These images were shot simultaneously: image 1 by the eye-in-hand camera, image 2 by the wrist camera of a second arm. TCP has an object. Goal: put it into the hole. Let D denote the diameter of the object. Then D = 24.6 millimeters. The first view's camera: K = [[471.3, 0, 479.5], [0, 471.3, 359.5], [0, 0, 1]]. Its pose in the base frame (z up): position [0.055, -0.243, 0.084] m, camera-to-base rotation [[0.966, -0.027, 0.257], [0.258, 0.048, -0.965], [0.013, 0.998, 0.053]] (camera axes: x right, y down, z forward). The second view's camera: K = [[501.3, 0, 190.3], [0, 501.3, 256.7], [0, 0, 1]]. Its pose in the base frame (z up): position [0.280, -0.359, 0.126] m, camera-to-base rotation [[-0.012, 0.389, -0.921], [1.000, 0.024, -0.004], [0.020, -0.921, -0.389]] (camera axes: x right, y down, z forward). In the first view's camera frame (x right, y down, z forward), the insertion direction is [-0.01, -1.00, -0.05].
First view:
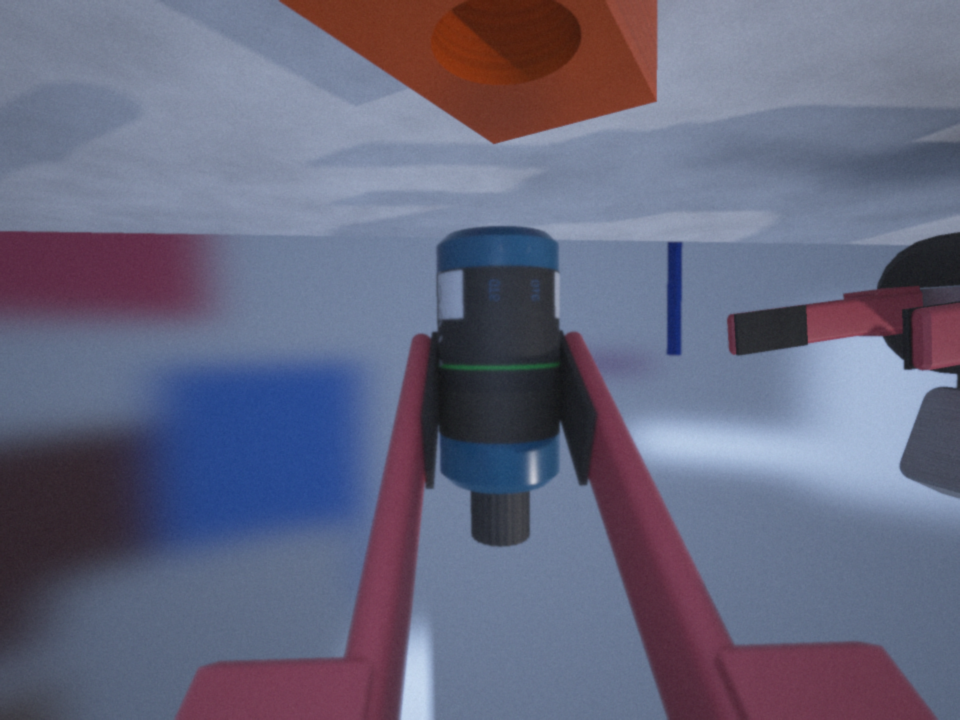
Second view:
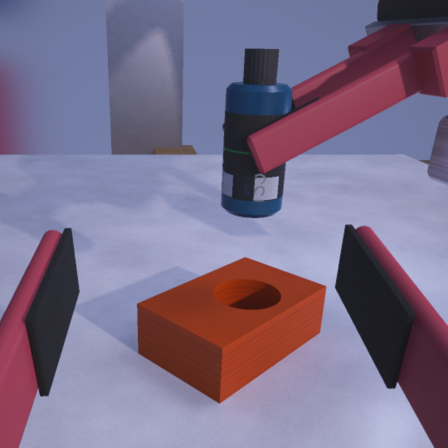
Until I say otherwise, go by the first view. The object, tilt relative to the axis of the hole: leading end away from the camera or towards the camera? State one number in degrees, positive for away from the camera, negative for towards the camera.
0
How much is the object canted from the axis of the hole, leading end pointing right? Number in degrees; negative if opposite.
0
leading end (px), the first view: [497, 237]
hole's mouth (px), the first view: [505, 45]
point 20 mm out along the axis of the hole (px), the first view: [506, 149]
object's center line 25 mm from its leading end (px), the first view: [498, 361]
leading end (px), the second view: [250, 210]
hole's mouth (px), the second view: [247, 293]
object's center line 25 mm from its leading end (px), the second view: [255, 148]
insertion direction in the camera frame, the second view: [-0.02, 0.92, 0.39]
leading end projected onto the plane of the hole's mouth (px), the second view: [245, 291]
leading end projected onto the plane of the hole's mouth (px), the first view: [495, 46]
